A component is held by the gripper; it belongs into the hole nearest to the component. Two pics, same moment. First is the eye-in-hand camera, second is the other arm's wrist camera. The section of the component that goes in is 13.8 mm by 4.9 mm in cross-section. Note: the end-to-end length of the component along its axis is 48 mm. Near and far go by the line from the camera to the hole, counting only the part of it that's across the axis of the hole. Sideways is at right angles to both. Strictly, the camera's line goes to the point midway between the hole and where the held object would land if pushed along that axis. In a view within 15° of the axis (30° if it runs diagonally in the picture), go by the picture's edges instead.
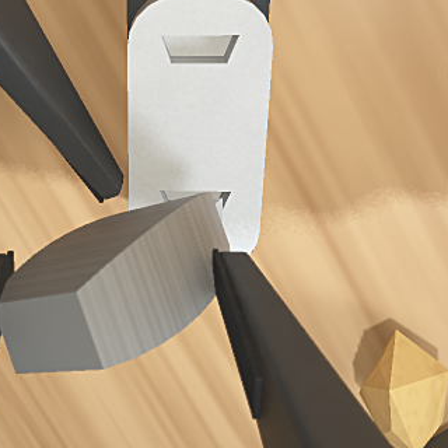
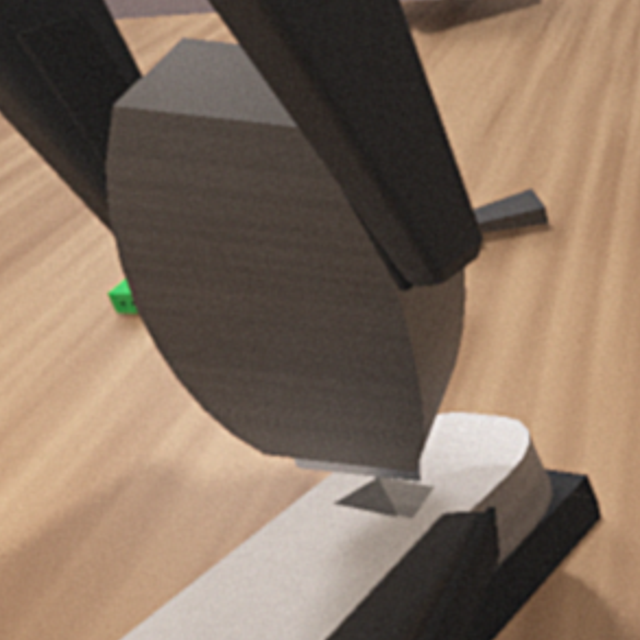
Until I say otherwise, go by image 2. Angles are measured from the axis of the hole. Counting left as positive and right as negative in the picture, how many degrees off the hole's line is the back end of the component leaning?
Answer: -6°

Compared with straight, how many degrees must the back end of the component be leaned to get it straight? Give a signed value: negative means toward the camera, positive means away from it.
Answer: +28°

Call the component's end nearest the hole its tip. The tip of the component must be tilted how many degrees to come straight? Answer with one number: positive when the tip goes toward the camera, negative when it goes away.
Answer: +28°

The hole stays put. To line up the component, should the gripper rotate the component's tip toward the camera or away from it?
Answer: Rotate the tip 28° toward the camera.

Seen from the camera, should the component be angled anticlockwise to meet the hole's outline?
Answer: No

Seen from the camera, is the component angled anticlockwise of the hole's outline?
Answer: Yes
